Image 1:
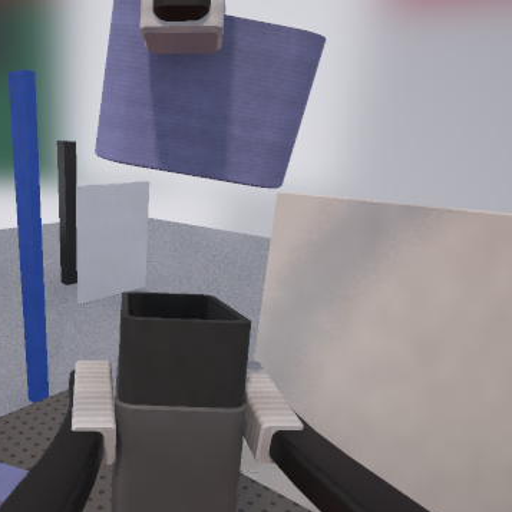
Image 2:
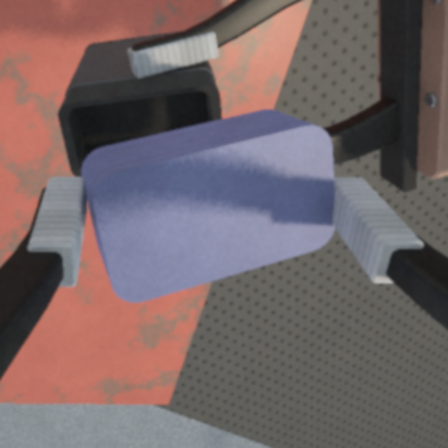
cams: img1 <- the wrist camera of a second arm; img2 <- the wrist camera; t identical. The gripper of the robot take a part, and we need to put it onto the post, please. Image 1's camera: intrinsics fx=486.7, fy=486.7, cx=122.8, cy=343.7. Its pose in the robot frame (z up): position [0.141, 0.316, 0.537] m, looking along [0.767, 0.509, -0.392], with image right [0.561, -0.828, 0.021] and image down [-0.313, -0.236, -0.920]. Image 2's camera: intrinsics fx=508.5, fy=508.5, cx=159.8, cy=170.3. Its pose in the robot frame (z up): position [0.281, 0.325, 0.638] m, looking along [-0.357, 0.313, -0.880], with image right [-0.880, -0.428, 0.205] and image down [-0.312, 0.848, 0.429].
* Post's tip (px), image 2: [143, 134]
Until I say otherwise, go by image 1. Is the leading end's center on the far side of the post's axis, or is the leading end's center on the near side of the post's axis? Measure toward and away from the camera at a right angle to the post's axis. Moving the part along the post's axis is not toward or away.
Near side
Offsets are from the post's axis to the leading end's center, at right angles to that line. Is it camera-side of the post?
Yes.
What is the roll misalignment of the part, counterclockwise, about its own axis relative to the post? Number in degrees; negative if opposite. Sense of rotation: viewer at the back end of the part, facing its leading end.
1
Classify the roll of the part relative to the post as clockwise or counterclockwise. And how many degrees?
Counterclockwise, 1°
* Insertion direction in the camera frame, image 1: [-0.04, 0.98, 0.21]
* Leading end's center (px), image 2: [193, 185]
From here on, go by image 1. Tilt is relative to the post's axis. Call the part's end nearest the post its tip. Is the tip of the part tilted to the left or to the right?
The tip is tilted to the left.
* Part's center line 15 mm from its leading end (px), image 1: [195, 65]
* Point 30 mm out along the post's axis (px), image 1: [183, 165]
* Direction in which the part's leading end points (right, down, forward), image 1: [-0.16, 0.87, 0.46]
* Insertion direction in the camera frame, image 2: [-0.02, -0.45, 0.89]
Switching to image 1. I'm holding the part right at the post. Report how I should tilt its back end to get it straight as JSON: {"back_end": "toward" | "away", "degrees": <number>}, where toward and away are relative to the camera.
{"back_end": "away", "degrees": 14}
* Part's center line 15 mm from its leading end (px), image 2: [216, 206]
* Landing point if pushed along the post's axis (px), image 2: [185, 136]
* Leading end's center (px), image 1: [177, 155]
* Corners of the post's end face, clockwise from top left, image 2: [55, 105], [219, 83], [225, 161], [73, 180]
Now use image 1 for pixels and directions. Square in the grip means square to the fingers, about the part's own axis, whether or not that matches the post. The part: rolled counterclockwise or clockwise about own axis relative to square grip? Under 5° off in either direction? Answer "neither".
Counterclockwise
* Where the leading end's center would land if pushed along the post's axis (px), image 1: [168, 311]
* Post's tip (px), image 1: [175, 304]
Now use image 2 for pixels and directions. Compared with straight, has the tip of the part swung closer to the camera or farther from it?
farther
